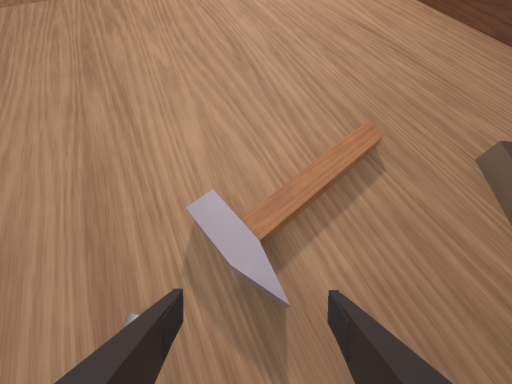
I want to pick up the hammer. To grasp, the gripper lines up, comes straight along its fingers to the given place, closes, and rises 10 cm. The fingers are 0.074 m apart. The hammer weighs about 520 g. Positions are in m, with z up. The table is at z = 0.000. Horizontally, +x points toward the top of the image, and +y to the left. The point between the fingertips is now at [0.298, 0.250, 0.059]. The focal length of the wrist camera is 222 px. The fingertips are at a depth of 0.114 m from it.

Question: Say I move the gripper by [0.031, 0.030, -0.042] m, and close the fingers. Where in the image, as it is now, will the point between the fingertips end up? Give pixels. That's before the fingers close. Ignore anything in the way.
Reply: [215, 263]

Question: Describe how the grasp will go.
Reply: A finger hits the hammer on the way in.

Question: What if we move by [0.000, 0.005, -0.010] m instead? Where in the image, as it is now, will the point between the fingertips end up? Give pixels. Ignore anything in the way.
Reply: [247, 307]

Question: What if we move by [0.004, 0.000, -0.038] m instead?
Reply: [254, 302]

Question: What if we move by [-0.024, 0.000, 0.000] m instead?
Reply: [255, 364]
